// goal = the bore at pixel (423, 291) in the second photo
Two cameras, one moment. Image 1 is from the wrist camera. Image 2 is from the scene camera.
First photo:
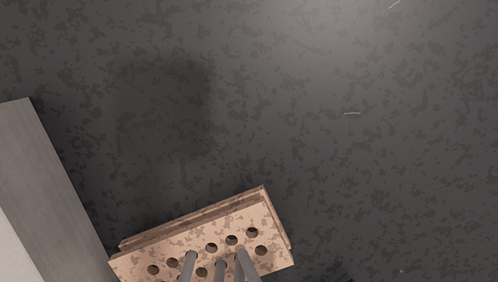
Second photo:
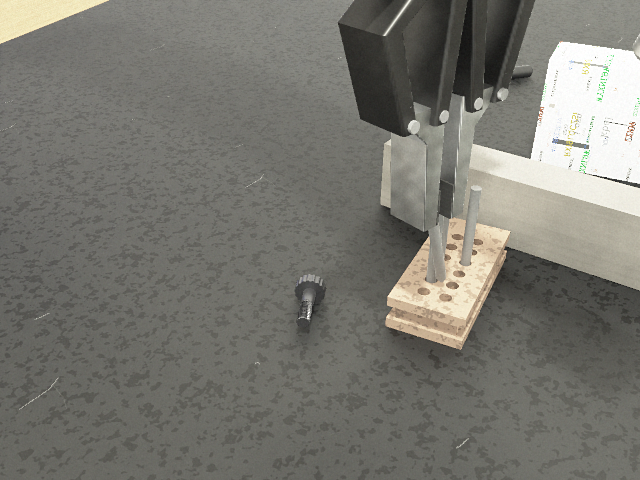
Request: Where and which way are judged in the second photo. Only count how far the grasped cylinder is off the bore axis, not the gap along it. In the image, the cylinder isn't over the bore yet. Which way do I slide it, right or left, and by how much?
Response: Left, 7 mm
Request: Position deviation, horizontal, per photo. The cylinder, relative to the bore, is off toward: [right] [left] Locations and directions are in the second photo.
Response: Right
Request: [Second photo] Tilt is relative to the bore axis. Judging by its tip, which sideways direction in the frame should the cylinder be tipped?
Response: Left
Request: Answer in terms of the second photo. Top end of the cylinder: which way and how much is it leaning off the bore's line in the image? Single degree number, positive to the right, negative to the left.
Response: -10.6°
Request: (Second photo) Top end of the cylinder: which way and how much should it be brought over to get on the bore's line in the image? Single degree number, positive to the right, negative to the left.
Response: 10.6°
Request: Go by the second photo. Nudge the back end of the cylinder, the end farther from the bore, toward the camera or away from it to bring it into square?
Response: Away from it
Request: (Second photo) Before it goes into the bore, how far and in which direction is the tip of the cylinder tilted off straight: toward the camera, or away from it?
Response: 14.1° away from the camera
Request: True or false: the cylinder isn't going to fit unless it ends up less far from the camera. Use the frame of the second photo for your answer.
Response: True
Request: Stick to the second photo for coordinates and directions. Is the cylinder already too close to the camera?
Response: No
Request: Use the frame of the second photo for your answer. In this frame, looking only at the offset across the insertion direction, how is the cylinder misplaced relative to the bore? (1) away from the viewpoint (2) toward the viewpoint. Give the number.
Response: 1
